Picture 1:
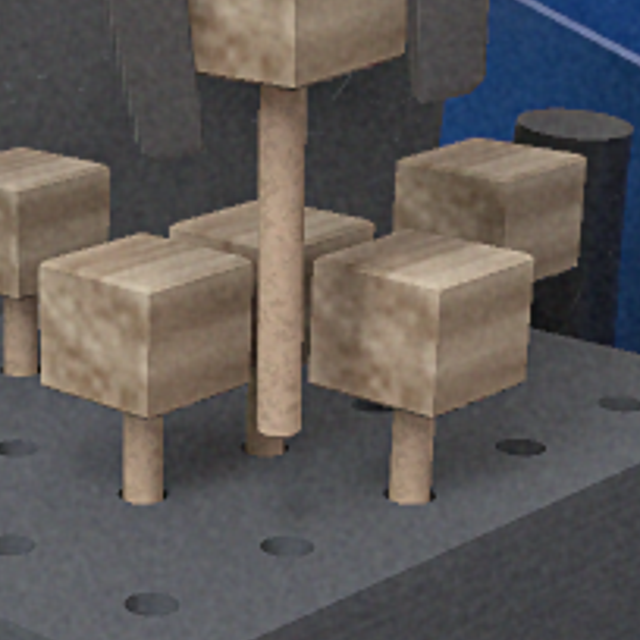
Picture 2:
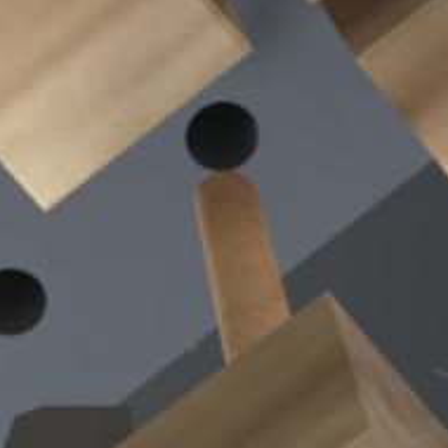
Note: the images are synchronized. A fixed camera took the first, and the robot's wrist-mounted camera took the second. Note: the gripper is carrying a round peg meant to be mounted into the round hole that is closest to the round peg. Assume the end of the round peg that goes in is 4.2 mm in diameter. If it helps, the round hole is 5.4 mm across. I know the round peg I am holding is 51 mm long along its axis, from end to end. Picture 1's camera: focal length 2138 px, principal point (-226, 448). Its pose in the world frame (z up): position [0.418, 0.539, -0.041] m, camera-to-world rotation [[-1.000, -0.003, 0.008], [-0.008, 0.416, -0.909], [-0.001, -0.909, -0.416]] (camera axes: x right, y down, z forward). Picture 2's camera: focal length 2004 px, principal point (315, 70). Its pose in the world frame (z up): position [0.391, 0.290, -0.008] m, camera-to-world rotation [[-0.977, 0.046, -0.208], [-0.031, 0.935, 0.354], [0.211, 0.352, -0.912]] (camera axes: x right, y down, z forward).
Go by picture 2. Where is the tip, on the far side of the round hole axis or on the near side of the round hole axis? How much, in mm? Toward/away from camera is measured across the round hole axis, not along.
Near side, 0.4 mm
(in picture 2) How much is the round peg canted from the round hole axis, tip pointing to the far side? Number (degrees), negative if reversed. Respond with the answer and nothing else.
-1
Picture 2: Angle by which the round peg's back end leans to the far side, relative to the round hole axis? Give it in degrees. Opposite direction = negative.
1
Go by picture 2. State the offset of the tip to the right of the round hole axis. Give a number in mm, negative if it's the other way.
-1.2
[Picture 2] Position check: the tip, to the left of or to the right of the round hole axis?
Left
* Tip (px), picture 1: (278, 432)
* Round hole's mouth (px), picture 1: (287, 546)
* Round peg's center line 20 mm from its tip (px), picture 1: (281, 239)
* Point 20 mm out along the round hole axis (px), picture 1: (294, 359)
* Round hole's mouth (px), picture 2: (222, 136)
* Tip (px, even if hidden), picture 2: (225, 197)
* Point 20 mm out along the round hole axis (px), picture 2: (259, 239)
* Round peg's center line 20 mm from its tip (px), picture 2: (257, 332)
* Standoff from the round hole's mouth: 12.4 mm
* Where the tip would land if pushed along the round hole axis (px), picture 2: (205, 136)
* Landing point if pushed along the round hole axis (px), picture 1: (274, 547)
